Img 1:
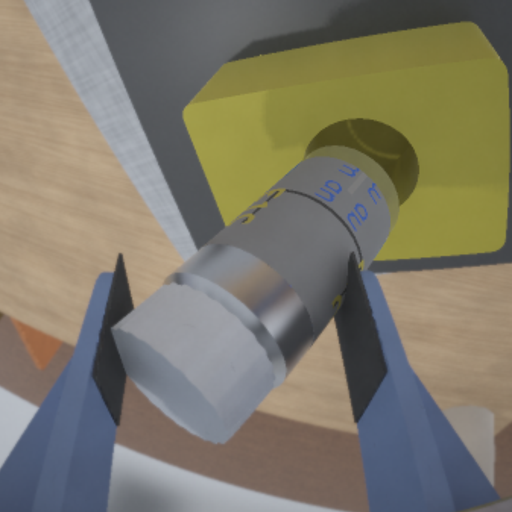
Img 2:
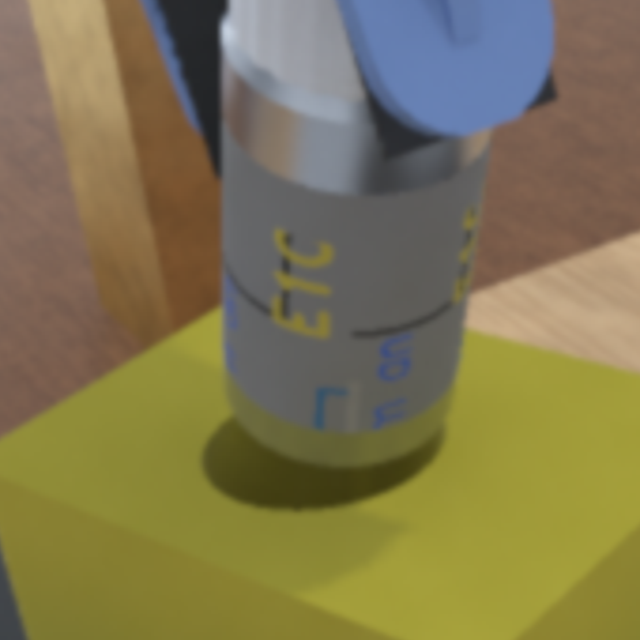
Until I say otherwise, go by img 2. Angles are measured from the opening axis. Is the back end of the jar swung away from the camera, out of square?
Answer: No
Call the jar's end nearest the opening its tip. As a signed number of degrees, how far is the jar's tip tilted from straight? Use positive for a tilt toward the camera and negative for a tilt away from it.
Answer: -18.3°
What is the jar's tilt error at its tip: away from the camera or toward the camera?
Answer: The tip is off by 18.3° away from the camera.
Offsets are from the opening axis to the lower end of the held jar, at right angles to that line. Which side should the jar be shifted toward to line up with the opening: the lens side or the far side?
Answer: the far side
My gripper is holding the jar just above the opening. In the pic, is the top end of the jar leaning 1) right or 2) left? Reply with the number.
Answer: 1
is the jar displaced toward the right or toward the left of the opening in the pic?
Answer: toward the right
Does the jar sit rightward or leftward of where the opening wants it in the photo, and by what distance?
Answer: Rightward, 2.8 mm
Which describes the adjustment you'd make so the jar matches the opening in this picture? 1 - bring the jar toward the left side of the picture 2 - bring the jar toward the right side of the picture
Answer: 1
